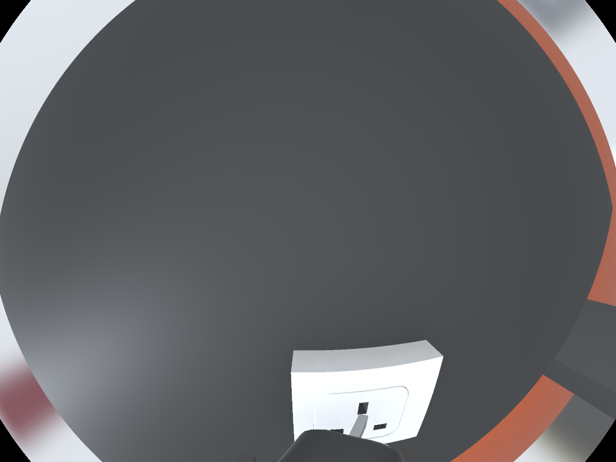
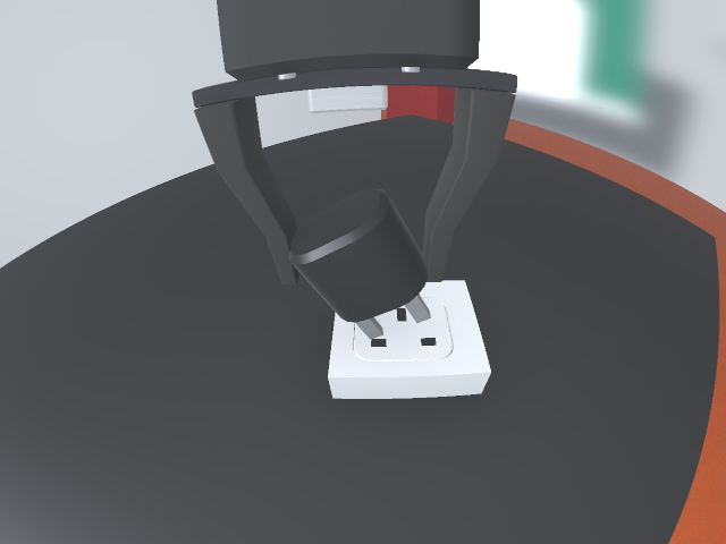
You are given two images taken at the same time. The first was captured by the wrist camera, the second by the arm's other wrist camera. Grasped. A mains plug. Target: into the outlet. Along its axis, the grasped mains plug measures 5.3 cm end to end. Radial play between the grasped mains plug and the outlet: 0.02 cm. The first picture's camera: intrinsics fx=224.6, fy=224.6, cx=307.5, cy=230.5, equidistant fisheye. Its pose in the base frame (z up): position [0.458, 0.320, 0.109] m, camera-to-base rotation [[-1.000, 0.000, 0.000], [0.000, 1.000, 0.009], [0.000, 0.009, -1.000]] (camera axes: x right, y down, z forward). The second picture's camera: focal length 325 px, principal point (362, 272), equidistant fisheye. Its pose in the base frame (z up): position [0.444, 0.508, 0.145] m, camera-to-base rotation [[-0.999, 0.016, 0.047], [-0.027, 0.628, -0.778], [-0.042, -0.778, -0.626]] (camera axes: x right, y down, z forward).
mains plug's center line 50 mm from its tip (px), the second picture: (337, 226)
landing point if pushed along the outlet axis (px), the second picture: (398, 323)
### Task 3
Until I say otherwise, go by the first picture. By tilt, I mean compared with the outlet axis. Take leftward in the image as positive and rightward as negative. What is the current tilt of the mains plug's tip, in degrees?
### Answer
-27°
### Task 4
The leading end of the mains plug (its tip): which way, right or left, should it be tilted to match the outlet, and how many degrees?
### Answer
Left, 27°
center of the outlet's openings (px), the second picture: (402, 326)
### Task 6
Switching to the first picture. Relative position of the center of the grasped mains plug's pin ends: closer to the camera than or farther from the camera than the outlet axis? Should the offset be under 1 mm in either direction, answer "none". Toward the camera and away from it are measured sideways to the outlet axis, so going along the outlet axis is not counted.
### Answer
closer
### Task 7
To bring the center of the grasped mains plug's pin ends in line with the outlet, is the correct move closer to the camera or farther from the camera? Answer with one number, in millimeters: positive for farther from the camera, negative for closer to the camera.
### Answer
2.2
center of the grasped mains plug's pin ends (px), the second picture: (398, 310)
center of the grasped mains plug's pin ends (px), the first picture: (360, 429)
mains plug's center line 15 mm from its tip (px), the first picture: (349, 453)
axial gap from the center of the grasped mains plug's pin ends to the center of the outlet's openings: 8.8 mm
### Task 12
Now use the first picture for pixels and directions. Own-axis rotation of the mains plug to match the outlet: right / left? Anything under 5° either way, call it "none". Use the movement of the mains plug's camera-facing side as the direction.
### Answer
none
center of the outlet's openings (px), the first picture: (361, 418)
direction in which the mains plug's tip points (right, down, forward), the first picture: [0.46, -0.03, 0.89]
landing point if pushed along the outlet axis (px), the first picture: (357, 416)
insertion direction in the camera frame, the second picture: [0.04, 0.78, 0.63]
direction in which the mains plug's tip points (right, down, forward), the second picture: [0.50, 0.67, 0.55]
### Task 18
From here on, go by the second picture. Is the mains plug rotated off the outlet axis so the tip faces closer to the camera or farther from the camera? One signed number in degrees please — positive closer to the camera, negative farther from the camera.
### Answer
-4
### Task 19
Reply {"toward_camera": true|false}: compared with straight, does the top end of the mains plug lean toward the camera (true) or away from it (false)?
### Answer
{"toward_camera": true}
